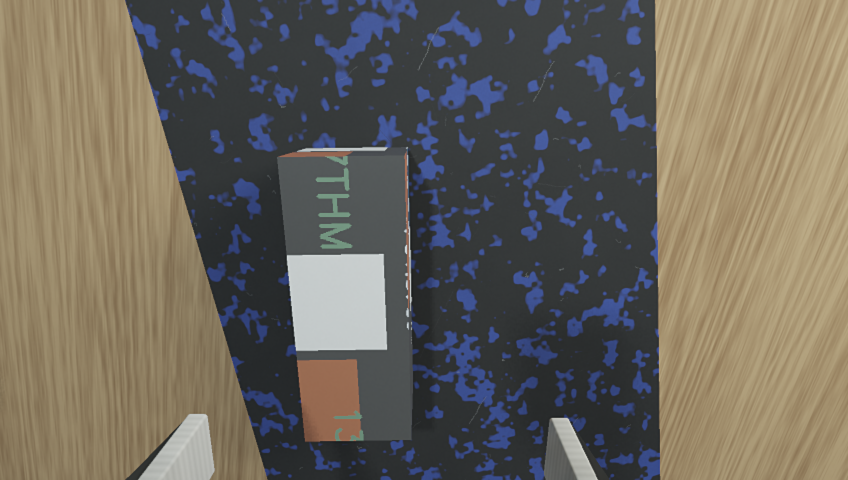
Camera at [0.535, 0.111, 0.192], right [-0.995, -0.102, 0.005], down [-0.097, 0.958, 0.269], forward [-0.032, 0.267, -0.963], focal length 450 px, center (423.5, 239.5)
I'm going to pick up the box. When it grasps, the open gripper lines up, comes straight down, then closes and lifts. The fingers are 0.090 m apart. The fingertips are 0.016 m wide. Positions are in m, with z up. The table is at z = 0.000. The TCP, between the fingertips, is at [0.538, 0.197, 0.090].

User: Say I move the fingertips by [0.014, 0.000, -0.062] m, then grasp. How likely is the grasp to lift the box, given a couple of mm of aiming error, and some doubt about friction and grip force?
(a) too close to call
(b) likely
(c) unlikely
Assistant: b

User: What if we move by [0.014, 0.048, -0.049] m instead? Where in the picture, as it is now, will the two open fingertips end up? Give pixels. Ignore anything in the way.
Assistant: [234, 455] and [458, 457]

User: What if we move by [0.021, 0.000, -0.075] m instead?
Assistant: [240, 315] and [451, 318]
